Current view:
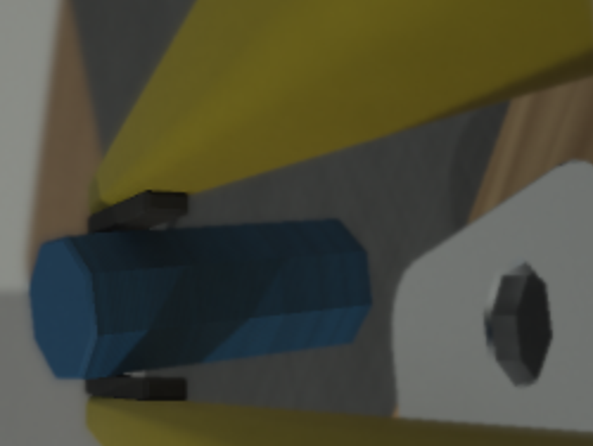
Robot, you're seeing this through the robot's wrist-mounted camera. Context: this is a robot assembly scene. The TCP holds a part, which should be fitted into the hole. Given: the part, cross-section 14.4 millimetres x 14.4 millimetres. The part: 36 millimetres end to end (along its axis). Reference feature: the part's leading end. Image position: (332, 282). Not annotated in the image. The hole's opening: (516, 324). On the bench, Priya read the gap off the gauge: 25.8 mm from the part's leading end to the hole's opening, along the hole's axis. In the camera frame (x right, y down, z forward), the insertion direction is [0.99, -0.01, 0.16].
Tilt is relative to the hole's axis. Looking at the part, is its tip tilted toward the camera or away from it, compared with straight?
away
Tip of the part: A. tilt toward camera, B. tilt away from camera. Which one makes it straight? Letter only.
A
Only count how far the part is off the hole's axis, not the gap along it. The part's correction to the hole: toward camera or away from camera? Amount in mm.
Away from camera, 1.0 mm.
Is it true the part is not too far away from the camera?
Yes
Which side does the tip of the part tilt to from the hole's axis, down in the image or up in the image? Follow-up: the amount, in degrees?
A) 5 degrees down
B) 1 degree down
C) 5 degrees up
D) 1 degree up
C
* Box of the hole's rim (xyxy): [486, 264, 548, 385]
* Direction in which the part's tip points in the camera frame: [0.89, -0.11, 0.44]
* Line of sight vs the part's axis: 51 degrees
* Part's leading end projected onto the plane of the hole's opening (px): (520, 285)
